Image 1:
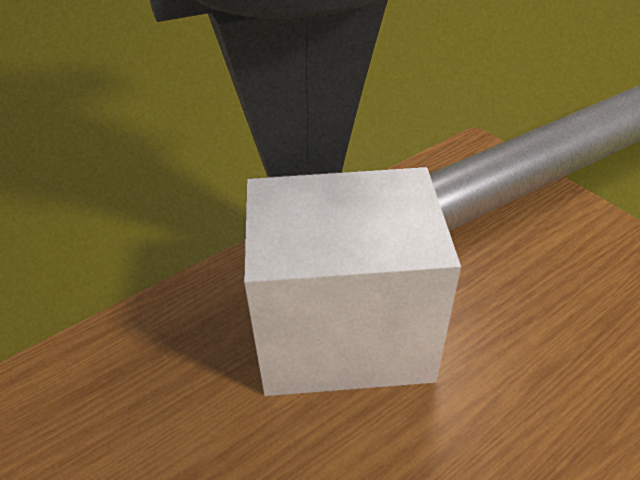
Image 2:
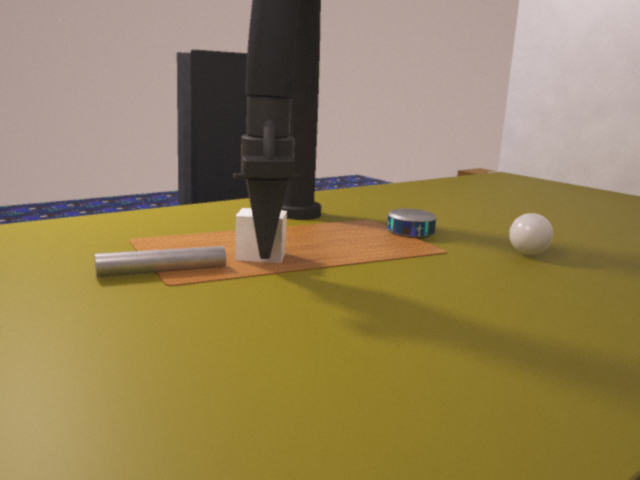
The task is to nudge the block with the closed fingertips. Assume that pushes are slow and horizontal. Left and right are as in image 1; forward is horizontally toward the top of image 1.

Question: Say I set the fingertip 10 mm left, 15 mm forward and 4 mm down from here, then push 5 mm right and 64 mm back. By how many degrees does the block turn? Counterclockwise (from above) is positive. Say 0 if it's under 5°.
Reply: 33
